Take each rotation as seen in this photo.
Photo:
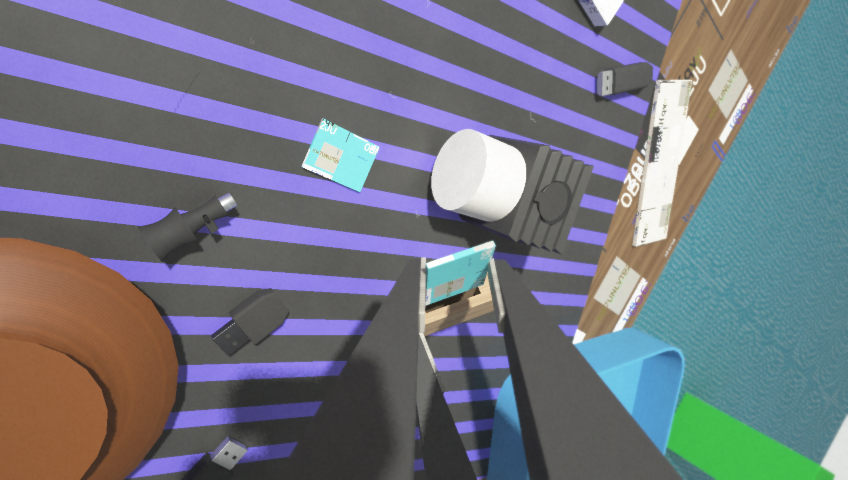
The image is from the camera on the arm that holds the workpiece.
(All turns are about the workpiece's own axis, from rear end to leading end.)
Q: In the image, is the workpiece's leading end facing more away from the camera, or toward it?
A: Away

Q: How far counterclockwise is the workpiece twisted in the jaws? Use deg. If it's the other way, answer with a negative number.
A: 22
